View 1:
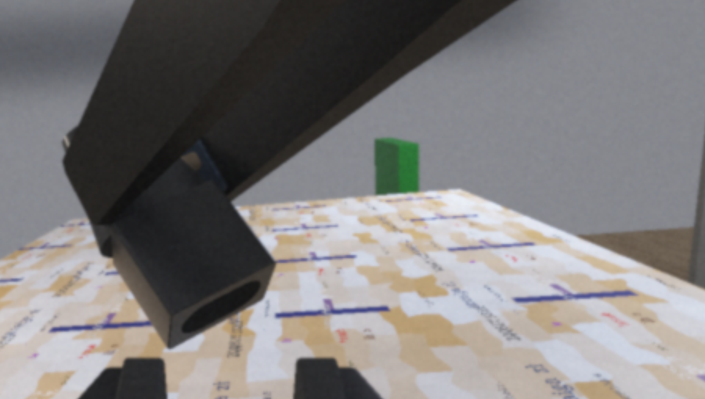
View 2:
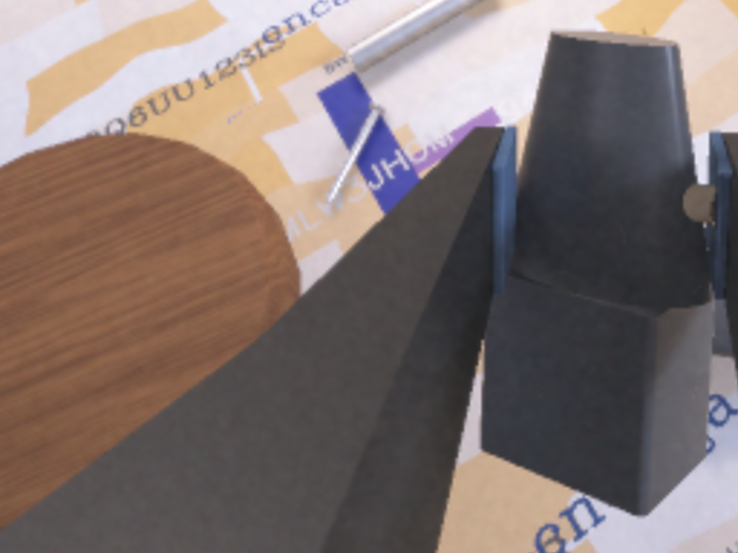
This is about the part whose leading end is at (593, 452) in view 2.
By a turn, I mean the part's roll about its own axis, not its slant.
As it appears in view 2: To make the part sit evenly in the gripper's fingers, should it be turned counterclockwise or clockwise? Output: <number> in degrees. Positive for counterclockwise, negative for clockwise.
32
